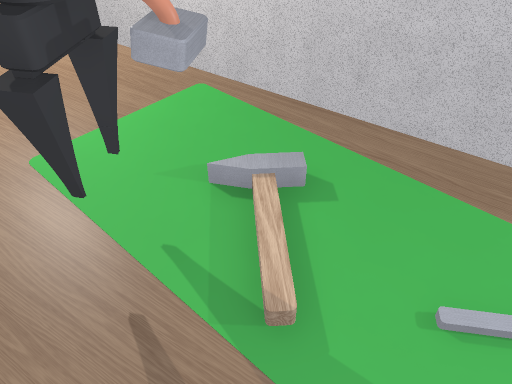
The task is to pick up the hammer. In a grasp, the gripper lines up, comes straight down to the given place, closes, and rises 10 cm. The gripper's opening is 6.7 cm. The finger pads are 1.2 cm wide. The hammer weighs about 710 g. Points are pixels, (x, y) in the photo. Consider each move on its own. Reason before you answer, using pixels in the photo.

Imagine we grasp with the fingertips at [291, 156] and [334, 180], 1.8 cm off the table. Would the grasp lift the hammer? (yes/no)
Way in: clear.
The fingers overlap it by 1.2 cm from their tips.
They meet a corner or a slope.
That's too steep for friction to hold.
Answer: no

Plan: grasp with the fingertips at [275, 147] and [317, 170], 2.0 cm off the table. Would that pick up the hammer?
Way in: clear.
The fingers overlap it by 1.0 cm from their tips.
They meet a corner or a slope.
That's too steep for friction to hold.
Answer: No
